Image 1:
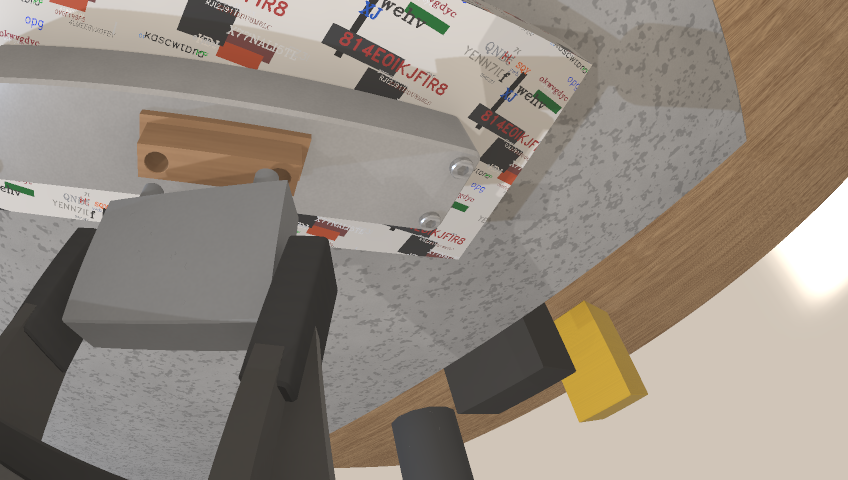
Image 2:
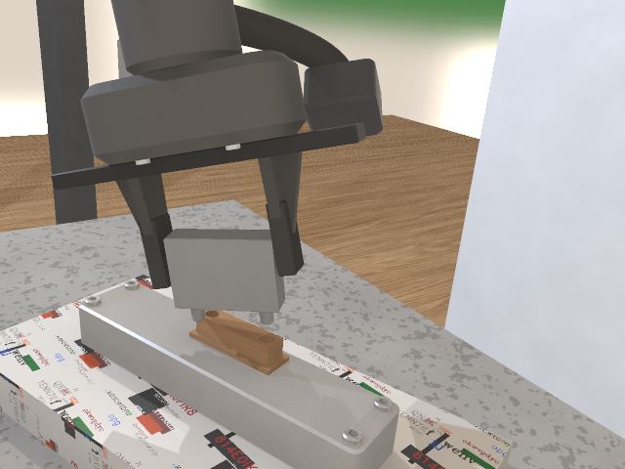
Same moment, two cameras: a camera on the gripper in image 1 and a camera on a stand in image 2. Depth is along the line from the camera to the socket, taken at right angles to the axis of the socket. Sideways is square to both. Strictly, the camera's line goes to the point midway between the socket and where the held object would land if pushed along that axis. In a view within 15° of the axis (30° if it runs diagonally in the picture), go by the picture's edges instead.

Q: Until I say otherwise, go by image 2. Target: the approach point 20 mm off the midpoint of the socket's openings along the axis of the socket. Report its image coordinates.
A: (240, 280)

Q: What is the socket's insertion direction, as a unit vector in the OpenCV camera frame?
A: [-0.08, 0.93, 0.37]

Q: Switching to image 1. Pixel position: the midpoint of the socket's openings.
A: (216, 170)

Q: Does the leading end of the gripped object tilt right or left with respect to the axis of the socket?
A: Right

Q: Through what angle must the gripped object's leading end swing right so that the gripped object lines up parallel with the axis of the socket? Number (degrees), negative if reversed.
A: -6.1

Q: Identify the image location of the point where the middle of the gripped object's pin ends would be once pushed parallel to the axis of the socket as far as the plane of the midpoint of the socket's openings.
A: (208, 175)

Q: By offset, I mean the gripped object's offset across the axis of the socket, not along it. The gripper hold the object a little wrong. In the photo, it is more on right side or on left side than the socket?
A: Left side

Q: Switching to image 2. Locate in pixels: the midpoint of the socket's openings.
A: (238, 325)

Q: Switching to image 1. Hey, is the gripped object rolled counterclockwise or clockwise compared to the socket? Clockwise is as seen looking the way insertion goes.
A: Counterclockwise

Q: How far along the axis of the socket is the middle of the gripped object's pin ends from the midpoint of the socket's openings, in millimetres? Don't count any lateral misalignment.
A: 2.4 mm

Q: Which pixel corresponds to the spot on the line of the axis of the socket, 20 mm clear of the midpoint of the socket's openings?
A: (205, 237)

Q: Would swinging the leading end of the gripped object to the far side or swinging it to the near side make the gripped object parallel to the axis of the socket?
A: Far side

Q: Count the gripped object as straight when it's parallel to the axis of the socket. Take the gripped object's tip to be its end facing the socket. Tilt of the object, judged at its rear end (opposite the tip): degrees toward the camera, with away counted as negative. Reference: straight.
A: -5.4°

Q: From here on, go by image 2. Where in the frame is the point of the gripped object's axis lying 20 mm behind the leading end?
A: (226, 275)

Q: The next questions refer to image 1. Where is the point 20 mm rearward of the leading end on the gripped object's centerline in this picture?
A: (183, 256)

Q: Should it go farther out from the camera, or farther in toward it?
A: Farther in toward the camera, 1.9 mm.

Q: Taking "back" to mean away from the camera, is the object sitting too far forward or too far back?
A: too far back

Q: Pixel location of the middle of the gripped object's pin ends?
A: (207, 182)

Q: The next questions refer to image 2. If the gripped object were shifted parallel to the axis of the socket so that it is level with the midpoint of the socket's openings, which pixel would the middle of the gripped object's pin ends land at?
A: (232, 325)

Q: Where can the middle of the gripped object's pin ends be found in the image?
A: (232, 320)

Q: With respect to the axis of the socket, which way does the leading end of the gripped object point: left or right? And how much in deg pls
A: 8.1° right

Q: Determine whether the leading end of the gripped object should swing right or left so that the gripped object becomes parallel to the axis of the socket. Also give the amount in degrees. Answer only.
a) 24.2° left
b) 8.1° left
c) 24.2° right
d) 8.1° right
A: b
